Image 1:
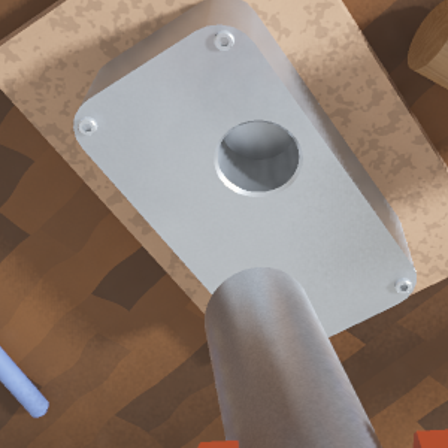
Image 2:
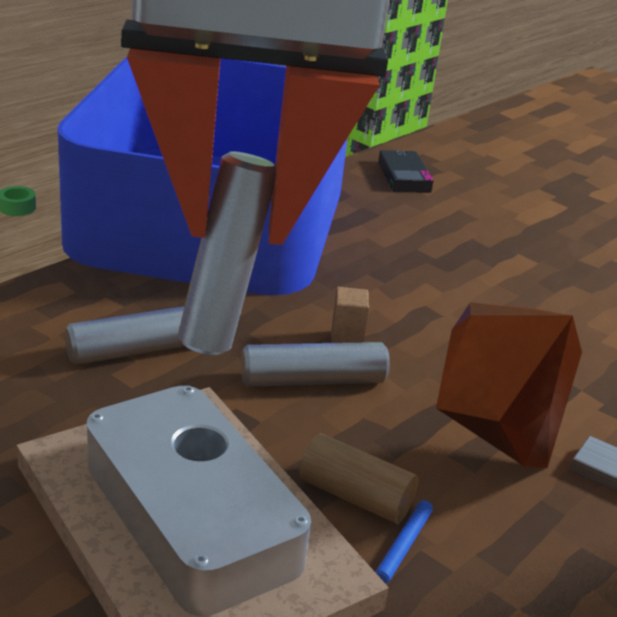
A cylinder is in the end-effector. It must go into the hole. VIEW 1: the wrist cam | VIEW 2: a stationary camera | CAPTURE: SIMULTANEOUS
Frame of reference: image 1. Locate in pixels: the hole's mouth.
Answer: (258, 159)

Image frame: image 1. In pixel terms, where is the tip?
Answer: (255, 311)

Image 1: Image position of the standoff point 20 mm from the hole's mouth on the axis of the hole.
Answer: (258, 204)

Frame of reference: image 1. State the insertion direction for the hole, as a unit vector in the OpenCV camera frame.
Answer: [0.00, -0.43, 0.90]

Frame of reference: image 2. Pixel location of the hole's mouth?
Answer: (200, 442)

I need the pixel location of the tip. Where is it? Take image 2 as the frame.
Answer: (203, 345)

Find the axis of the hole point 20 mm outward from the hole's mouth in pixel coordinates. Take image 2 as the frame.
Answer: (202, 402)

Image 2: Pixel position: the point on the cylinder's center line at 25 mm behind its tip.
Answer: (219, 282)

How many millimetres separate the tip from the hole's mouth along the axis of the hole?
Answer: 49.8 mm

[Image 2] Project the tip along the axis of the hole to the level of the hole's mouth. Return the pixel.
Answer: (198, 449)

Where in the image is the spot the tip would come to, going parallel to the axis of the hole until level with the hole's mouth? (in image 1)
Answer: (256, 173)

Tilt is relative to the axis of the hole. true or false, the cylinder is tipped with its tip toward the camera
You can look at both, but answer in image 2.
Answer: true

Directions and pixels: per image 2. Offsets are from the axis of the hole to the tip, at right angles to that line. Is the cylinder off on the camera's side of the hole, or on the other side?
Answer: the camera's side

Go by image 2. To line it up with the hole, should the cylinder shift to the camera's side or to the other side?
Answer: the other side

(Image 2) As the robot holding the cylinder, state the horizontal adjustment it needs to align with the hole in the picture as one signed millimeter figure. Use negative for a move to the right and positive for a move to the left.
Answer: -0.6 mm

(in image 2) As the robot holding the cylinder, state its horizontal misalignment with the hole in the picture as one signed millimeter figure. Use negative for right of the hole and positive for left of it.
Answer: +0.6 mm

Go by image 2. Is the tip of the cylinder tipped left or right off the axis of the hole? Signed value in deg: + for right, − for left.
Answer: -11

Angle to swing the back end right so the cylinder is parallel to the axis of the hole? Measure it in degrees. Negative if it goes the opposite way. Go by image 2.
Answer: -11

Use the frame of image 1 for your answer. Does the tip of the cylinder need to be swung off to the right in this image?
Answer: Yes.

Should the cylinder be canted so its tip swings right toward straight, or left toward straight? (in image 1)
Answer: Right

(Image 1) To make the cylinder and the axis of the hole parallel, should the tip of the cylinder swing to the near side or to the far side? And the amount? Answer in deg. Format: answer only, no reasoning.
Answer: 14 degrees to the near side

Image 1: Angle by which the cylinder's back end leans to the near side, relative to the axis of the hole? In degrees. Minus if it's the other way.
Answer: 14
